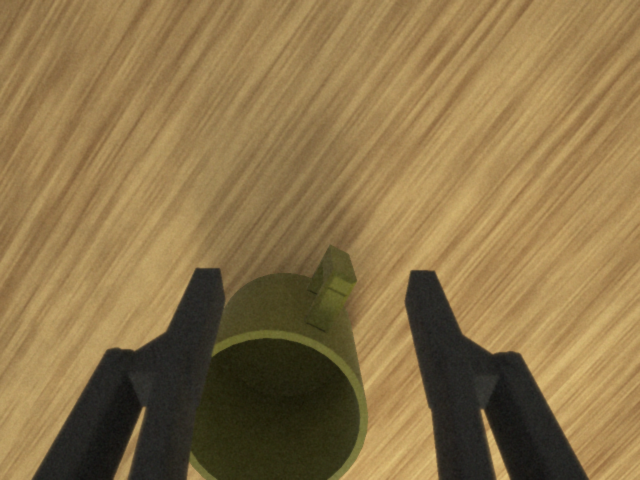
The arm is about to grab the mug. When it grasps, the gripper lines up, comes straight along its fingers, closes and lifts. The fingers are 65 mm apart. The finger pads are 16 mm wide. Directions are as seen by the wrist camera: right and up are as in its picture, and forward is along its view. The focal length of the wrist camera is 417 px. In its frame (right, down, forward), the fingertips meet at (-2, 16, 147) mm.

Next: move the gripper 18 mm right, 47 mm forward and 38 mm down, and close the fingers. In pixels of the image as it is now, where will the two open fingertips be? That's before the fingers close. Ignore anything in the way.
(284, 354) and (424, 356)

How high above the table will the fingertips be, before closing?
66 mm

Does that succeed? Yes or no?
Yes
